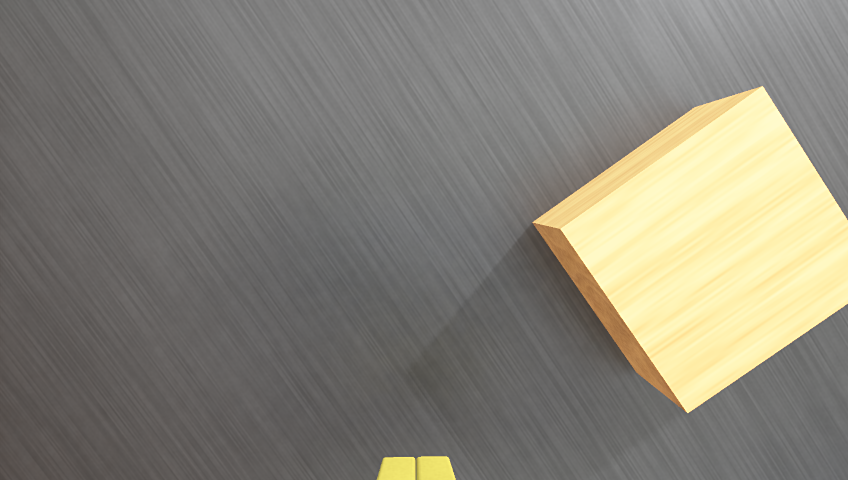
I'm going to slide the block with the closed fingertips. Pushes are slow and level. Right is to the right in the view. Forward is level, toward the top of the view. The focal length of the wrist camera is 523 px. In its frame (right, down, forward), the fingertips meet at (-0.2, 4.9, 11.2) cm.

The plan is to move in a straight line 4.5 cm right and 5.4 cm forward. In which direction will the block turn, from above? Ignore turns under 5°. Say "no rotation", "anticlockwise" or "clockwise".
clockwise

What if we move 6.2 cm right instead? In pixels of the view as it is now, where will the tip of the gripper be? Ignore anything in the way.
(703, 464)

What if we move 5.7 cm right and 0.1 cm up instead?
(682, 467)
